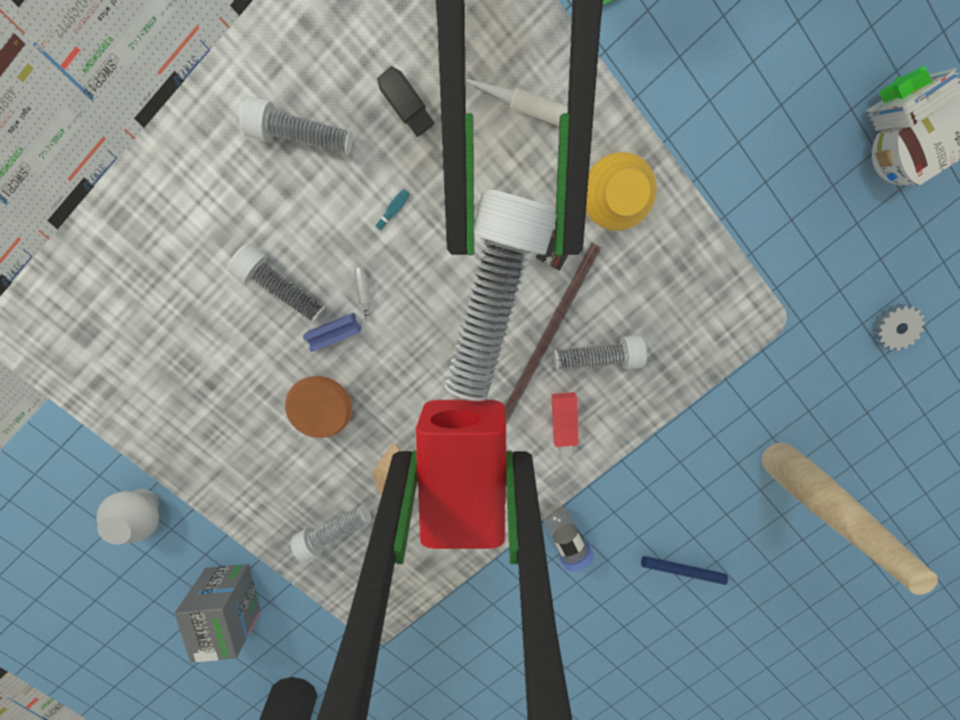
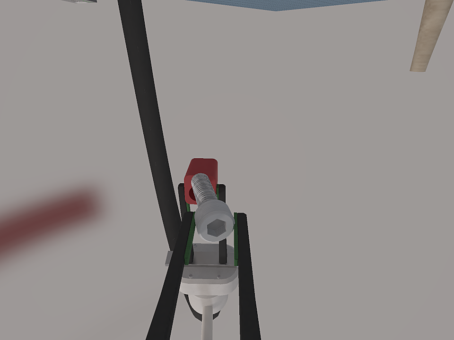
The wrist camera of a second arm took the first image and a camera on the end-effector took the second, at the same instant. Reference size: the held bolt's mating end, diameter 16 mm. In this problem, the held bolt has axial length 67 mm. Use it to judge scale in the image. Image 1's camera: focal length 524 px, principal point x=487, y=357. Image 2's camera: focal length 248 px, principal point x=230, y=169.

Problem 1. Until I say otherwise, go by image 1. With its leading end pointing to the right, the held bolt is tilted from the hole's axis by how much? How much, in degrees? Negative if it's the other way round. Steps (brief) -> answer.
Leading end at x=465, y=392
50 mm back along its center line: x=506, y=251
If it were straight, that would be at x=464, y=245
The difference has a component of 41.9 px to the right
At about 3.1 px/mm, that's 41.9 / 3.1 = 13.5 mm
Its rear end leans asin(13.5 / 50) = 16° that way, so its leading end points to the left
=> -16
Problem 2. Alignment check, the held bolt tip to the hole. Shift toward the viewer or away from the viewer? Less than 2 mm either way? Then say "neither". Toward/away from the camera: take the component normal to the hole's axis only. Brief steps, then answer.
Image 1: leading end at x=465, y=392, hole at x=455, y=418
Image 2: leading end at x=199, y=180, hole at x=197, y=193
Let g be the gap along the axis, d the offset away from image 1's camera, and s the offset to the right in image 1
s ≈ 3.5 mm
In image 1 it looks 8.9 mm out along the axis: 0.93 g + 0.37 d = 8.9
In image 2 it looks -11.2 mm out along the axis: 0.51 g - 0.82 d - 0.24 s = -11.2
Solving: g = 3.6 mm, d = 14.9 mm
=> Toward
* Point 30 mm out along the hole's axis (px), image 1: x=454, y=327
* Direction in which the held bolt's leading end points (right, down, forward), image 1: [-0.27, 0.93, 0.25]
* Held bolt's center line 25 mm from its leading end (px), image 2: x=205, y=195
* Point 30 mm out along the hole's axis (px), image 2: x=193, y=212
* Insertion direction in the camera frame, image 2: [0.00, -0.41, 0.91]
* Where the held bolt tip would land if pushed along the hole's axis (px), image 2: x=200, y=178
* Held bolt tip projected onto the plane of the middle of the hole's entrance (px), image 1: x=465, y=402
